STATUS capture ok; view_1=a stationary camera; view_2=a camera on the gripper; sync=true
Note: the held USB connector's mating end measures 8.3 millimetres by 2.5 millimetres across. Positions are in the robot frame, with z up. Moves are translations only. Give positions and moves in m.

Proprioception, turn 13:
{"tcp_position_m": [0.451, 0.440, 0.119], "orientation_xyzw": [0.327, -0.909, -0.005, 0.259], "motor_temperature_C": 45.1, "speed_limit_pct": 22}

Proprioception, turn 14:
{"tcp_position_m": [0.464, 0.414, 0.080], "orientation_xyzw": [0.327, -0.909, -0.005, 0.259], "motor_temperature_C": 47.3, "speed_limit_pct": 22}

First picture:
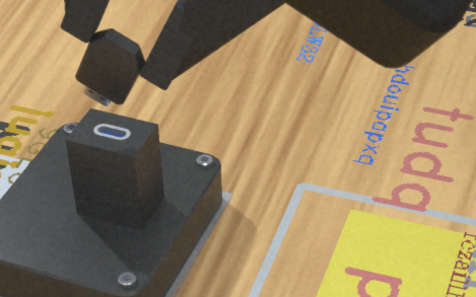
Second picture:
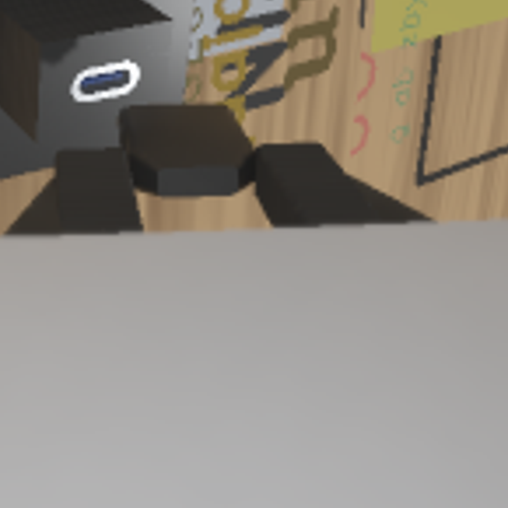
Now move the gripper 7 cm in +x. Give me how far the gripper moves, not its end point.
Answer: [0.070, 0.000, 0.000]

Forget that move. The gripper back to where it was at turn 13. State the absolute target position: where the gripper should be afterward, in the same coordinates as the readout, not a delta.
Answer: [0.451, 0.440, 0.119]
